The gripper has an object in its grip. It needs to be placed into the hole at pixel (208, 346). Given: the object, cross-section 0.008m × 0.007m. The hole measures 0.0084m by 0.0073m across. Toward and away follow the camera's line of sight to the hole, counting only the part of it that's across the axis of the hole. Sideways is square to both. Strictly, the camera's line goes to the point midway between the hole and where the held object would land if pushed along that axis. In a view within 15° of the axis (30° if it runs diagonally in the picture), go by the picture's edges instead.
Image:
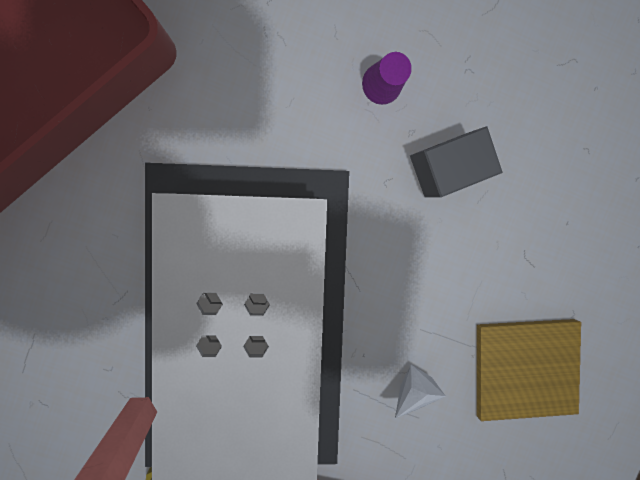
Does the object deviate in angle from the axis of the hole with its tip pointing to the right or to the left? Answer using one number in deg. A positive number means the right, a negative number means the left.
-2

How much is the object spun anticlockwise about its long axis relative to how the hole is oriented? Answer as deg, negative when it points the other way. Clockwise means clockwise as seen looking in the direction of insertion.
0

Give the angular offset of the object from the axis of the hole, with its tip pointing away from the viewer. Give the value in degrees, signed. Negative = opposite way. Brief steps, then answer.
If it were straight, the object would be seen about 30° from end-on
It's seen about 24° from end-on
Its tail end leans 30 - 24 = 6° toward the viewer, so its tip points away from the viewer
=> +6

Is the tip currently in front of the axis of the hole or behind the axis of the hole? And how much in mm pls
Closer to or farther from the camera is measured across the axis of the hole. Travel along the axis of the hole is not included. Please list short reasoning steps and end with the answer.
Tip at (139, 412), hole at (208, 346)
Gap along the axis ≈ 43.5 mm
Pushed straight in, it lands at (181, 348)
Its miss has a component of 14.7 px away from the viewer
Scale that way ≈ 3.02 px/mm
Offset = 14.7 / 3.02 = 4.9 mm
=> 4.9 mm behind

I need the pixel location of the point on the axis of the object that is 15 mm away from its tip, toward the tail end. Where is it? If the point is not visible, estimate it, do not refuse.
(122, 441)

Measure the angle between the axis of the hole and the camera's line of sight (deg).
21

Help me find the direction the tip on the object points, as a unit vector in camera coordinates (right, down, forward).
[-0.17, -0.01, 0.99]

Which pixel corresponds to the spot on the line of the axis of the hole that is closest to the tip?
(177, 408)

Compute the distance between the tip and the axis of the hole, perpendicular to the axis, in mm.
8.7
